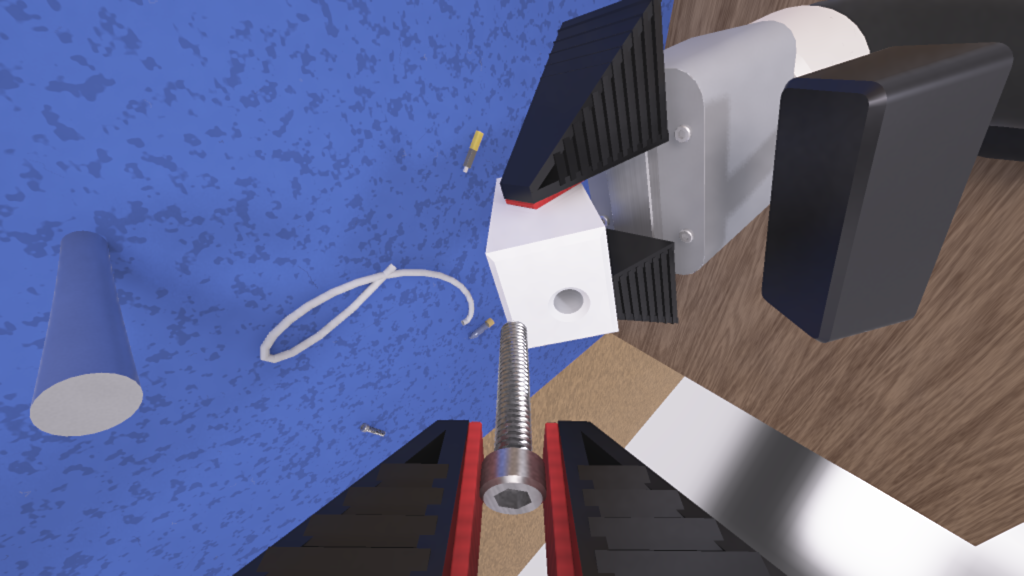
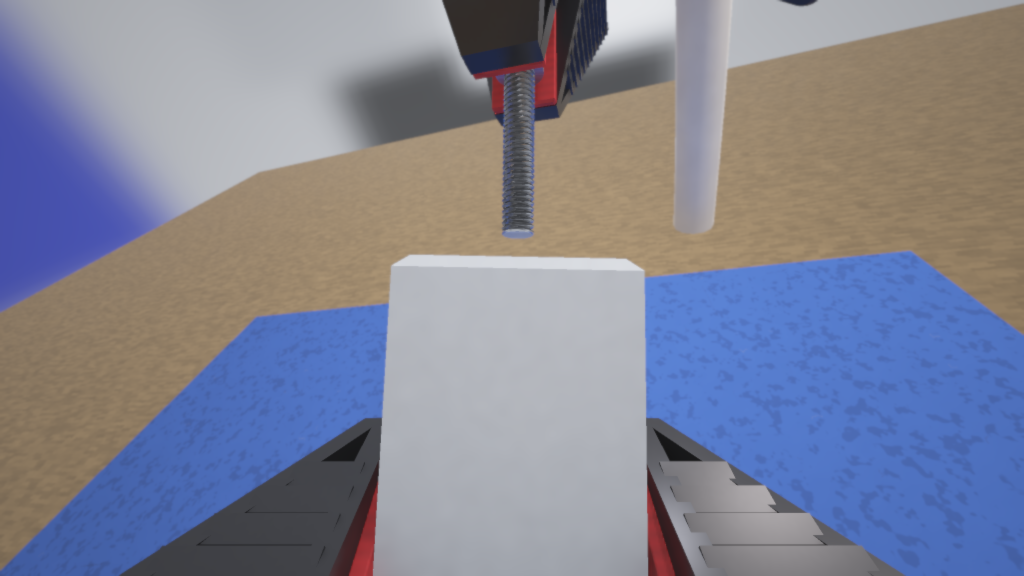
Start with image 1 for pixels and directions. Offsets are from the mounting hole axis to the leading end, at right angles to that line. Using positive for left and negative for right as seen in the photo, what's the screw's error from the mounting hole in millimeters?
+13.1 mm
